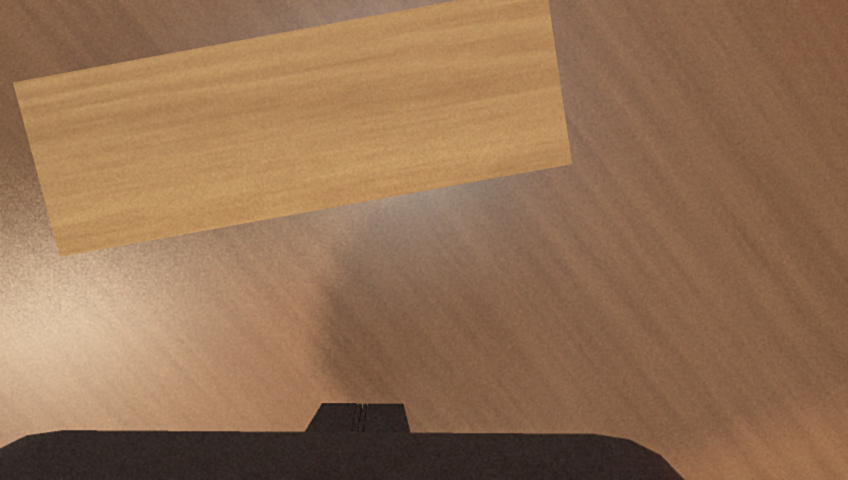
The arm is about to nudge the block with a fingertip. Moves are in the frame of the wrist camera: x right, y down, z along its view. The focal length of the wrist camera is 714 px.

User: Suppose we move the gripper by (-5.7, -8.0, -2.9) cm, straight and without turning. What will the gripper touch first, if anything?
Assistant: Nothing

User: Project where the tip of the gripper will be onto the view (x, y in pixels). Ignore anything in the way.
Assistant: (13, 0)
